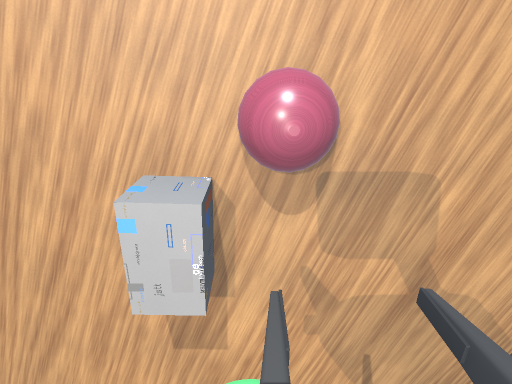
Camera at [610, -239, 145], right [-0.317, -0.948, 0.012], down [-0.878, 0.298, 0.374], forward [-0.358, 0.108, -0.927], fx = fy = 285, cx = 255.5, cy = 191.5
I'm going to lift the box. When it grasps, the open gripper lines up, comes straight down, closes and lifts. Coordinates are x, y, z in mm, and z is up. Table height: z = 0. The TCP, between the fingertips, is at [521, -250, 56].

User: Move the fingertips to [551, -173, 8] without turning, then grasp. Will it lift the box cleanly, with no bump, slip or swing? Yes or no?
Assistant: Yes
